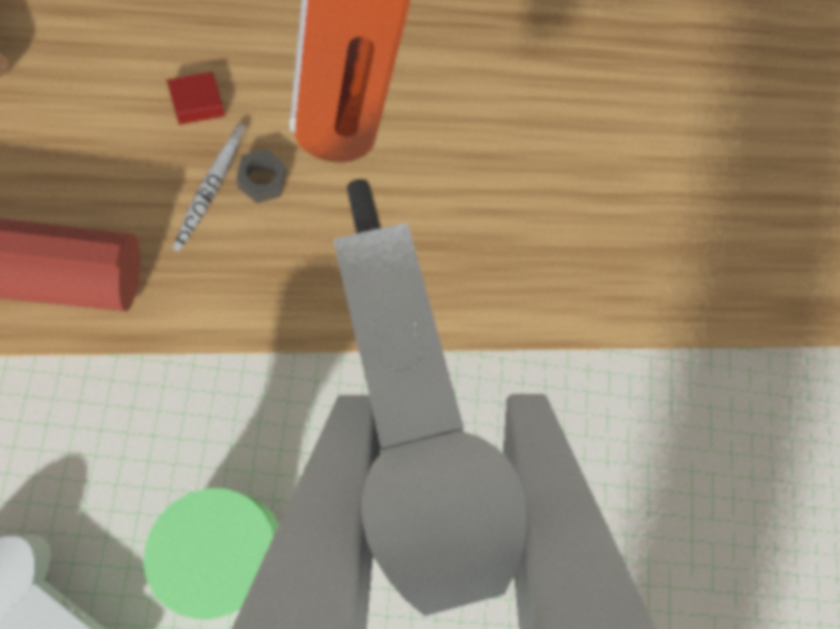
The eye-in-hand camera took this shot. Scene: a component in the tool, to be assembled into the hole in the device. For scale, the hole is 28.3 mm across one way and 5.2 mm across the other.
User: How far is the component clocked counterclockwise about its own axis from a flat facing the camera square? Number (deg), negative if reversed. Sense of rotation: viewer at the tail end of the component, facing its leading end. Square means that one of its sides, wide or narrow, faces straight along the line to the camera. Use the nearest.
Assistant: -2
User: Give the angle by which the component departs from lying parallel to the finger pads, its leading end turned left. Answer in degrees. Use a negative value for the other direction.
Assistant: 14
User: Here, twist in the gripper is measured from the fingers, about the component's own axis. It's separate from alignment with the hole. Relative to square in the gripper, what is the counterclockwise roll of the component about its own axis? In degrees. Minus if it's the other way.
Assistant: -1
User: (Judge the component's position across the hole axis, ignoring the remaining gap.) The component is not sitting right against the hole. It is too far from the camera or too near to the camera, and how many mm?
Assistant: Too far from the camera, by 1.7 mm.
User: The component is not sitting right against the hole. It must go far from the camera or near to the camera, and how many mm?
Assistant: Near to the camera, by 1.7 mm.
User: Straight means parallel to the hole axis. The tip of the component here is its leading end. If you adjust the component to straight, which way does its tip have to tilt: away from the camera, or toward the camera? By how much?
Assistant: Away from the camera, 2 degrees
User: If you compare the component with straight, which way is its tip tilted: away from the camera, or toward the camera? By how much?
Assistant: Toward the camera, 2 degrees
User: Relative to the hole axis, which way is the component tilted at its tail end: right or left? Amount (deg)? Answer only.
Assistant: Right, 15°
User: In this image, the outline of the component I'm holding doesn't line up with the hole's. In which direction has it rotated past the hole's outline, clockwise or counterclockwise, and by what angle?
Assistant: Counterclockwise, 14°.
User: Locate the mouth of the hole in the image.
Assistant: (353, 91)
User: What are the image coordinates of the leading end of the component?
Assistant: (363, 217)
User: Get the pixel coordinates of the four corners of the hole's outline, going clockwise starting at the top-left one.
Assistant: (349, 35), (376, 40), (356, 137), (332, 134)
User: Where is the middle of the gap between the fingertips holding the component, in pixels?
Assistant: (441, 428)
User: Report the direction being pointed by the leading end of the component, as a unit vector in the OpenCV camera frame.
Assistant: [-0.25, -0.90, 0.36]
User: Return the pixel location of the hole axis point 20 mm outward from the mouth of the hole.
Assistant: (347, 169)
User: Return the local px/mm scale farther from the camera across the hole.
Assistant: 3.6
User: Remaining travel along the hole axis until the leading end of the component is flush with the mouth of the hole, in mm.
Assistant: 29.6 mm
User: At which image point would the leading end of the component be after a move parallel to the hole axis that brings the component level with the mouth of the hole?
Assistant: (370, 98)
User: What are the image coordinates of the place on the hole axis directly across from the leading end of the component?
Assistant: (345, 211)
